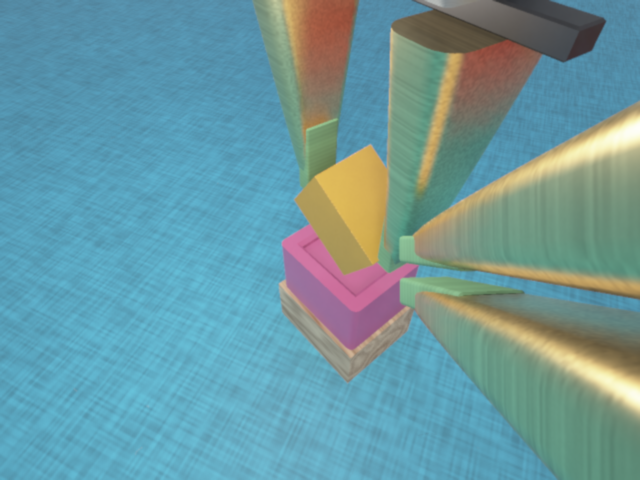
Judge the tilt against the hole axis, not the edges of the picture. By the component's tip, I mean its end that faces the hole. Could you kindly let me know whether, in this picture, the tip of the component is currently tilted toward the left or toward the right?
The tip is tilted toward the left.
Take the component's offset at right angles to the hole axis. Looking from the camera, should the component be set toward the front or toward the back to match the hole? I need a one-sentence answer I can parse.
It should be set toward the back.
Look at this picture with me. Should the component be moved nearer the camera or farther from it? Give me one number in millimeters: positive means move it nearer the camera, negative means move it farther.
-7 mm
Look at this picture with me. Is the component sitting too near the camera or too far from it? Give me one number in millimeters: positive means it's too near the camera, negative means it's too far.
+7 mm
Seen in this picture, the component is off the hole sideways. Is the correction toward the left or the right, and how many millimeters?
Toward the right, 4 mm
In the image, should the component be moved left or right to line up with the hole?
Right
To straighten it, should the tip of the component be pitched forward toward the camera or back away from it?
The tip should be pitched forward toward the camera.
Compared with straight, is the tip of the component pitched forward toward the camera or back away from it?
The tip is pitched back away from the camera.
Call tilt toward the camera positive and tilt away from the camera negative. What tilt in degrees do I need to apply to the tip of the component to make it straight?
+27°
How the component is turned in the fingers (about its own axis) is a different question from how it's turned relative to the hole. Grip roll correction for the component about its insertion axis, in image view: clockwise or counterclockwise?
clockwise
